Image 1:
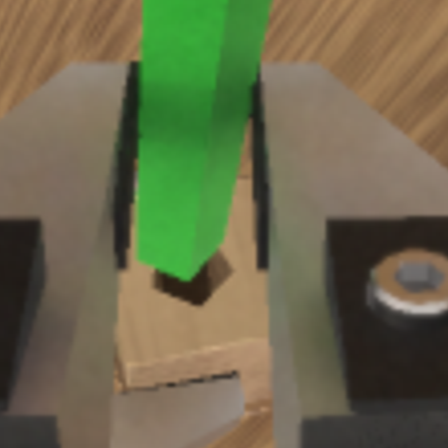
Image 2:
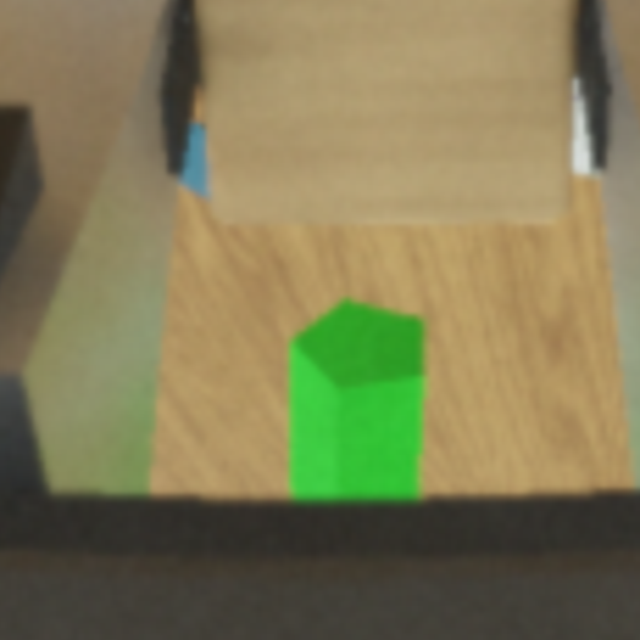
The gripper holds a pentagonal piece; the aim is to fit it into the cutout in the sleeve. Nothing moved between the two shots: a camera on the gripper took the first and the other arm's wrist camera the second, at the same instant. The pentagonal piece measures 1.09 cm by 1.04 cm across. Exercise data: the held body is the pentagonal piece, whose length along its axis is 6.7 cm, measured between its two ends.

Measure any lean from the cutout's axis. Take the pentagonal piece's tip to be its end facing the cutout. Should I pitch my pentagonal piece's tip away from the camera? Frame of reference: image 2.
Yes.
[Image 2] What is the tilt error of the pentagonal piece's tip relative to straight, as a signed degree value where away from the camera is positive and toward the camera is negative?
-3°
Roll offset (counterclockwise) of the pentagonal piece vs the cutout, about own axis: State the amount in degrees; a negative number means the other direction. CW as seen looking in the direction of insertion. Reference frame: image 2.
+1
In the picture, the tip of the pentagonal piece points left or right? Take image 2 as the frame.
right
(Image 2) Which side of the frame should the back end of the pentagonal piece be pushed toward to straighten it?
Right
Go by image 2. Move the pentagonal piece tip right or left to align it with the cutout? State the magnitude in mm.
Right, 2.7 mm
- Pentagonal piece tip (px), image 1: [176, 237]
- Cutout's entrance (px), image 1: [190, 267]
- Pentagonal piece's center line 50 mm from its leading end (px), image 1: [198, 31]
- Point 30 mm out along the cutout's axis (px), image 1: [183, 169]
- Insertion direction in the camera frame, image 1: [-0.05, 0.60, 0.80]
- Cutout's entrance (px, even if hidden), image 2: [392, 137]
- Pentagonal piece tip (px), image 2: [364, 343]
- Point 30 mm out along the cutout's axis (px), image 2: [403, 453]
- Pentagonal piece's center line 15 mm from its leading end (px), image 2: [361, 481]
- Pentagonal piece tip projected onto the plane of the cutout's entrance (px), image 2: [355, 150]
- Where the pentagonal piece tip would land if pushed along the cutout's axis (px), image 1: [181, 287]
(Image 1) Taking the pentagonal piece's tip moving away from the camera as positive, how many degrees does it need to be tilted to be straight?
-3°
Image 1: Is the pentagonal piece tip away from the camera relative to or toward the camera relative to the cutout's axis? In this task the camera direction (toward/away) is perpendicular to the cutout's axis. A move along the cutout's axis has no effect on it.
Toward
